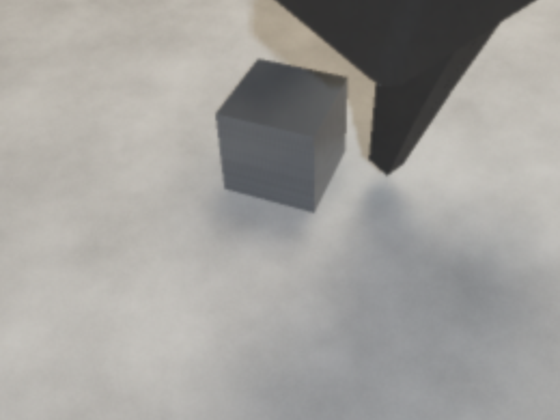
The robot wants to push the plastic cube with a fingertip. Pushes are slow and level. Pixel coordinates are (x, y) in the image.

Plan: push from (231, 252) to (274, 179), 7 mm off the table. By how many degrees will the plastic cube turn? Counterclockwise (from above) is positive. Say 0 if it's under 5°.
0
